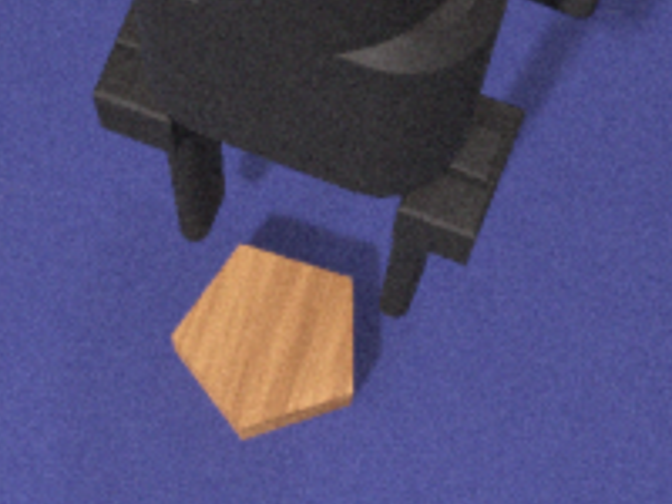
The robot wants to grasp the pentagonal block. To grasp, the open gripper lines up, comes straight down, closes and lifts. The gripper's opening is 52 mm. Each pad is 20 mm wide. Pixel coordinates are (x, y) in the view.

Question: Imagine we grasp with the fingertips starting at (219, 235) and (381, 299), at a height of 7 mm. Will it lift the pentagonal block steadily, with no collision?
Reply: Yes.
